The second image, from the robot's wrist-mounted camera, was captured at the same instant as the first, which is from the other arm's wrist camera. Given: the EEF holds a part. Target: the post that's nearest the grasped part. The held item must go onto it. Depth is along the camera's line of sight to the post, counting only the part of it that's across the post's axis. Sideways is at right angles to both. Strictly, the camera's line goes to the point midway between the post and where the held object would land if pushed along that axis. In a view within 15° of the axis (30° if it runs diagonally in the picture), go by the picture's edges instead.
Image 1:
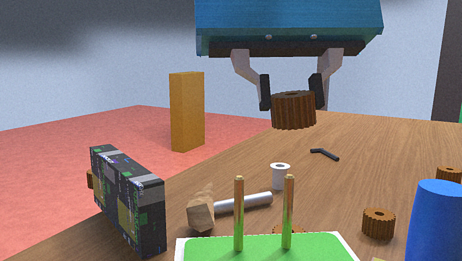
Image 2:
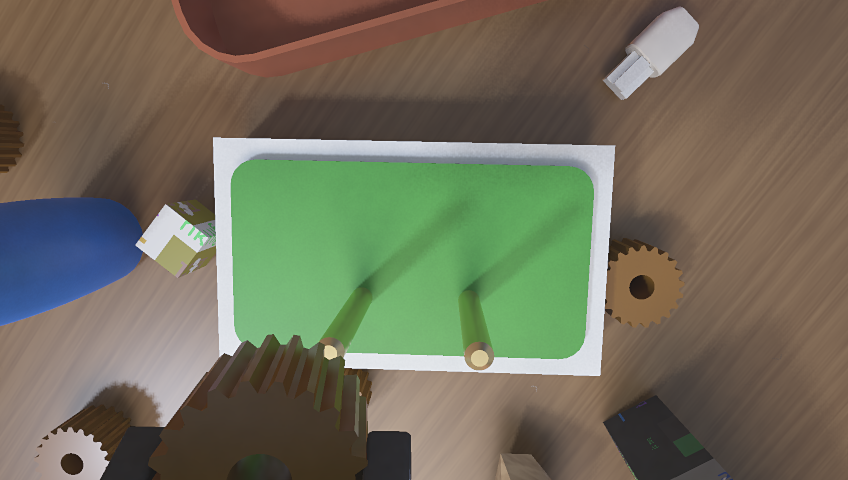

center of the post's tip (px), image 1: (289, 174)
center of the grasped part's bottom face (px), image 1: (293, 124)
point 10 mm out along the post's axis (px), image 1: (290, 162)
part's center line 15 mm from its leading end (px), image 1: (292, 104)
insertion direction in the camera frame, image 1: [-0.01, 0.97, 0.23]
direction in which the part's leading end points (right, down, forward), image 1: [0.12, 0.96, 0.24]
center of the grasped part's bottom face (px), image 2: (281, 417)
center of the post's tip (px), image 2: (328, 353)
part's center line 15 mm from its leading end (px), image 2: (268, 456)
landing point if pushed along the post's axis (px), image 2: (324, 348)
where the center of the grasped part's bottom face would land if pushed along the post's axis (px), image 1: (291, 175)
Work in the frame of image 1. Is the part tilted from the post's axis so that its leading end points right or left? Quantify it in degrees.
7 degrees right
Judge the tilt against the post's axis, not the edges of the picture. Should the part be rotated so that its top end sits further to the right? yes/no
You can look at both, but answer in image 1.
yes
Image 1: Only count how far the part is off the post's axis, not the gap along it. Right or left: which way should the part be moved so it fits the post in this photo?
left
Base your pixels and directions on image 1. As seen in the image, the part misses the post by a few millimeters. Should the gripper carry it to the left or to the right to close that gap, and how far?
To the left, 1.4 mm
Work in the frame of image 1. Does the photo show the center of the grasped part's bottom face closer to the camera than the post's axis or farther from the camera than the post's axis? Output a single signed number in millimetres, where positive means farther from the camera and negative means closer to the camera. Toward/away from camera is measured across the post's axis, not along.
-1.2
